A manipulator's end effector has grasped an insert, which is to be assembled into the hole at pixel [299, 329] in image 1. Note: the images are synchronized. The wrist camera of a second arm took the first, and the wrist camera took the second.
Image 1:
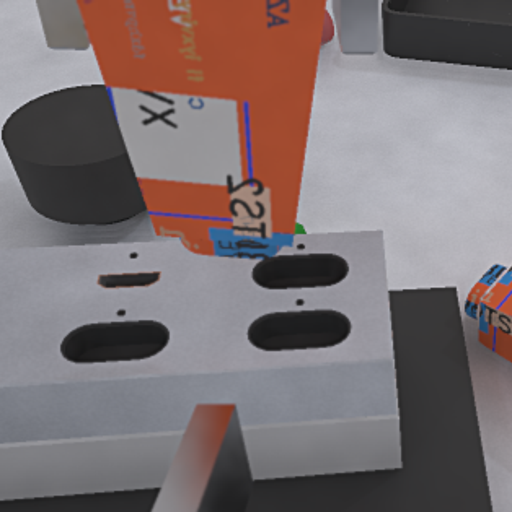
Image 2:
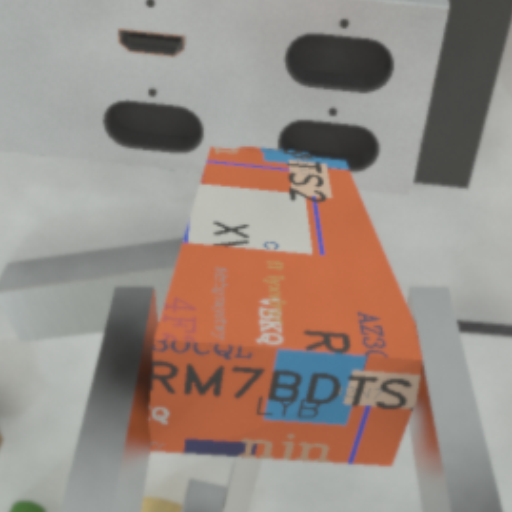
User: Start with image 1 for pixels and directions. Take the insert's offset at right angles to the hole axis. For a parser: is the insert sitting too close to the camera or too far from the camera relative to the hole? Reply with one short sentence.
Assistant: It is too far from the camera.

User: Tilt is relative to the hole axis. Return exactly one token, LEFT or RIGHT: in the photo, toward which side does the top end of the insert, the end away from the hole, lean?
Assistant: RIGHT

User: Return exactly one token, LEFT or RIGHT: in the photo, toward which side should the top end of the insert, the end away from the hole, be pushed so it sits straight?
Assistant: LEFT

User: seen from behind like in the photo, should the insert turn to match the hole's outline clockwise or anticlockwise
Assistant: anticlockwise

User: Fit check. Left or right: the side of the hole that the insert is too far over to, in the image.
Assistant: Left

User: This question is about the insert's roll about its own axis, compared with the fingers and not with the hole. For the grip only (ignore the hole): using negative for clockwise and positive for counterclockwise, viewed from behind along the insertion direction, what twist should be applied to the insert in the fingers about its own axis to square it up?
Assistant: 8.3°
